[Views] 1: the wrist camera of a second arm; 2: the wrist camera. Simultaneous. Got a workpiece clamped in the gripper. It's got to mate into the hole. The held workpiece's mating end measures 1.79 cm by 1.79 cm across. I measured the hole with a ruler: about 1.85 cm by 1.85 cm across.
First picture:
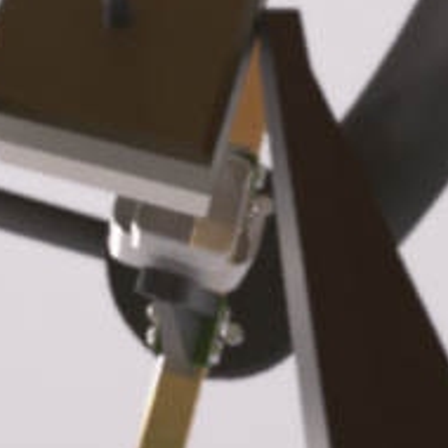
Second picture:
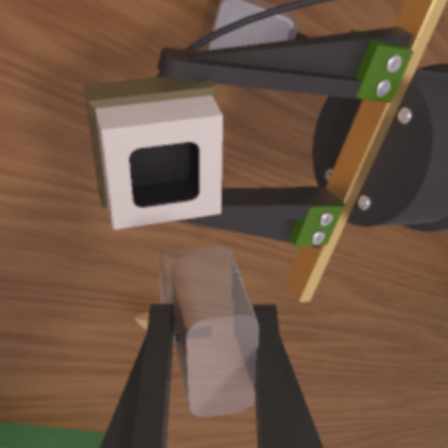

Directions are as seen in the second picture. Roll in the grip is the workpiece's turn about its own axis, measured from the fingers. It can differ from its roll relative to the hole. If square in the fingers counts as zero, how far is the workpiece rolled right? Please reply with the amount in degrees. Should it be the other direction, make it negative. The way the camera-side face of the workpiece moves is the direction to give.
-1
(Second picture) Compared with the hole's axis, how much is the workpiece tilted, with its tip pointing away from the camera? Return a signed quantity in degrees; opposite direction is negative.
8
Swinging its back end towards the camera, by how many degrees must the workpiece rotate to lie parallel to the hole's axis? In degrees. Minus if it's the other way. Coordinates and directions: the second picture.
-8
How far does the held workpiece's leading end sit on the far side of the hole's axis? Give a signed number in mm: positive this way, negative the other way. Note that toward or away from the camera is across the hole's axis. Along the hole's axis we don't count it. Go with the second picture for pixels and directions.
9
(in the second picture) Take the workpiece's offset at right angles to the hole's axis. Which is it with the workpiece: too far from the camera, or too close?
Too far from the camera, 9 mm.
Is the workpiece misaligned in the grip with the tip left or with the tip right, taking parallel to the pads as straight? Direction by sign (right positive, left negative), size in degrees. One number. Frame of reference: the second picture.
-11
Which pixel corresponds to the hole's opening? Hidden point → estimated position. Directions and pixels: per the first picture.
(132, 96)
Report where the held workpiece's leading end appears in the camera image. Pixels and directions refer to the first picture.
(194, 194)
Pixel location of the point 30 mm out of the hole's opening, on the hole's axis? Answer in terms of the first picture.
(144, 174)
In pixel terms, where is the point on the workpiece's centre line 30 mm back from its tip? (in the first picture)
(181, 237)
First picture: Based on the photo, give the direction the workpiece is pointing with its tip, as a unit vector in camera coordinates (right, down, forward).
[0.02, -0.44, -0.90]
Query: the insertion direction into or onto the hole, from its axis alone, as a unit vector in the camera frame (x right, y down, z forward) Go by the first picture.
[-0.08, -0.53, -0.85]
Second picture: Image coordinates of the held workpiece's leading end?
(195, 278)
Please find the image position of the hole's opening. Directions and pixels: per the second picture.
(165, 175)
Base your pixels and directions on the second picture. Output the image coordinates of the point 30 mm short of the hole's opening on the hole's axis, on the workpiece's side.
(191, 244)
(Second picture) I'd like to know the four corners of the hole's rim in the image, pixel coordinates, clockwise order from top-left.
(129, 150), (198, 141), (199, 199), (134, 208)
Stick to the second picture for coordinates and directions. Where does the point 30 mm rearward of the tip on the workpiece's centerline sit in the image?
(219, 358)
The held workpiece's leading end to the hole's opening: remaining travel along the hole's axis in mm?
32 mm
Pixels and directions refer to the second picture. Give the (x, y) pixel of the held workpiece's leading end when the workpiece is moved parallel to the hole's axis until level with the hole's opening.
(168, 203)
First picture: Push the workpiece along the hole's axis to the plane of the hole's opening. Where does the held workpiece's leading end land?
(189, 113)
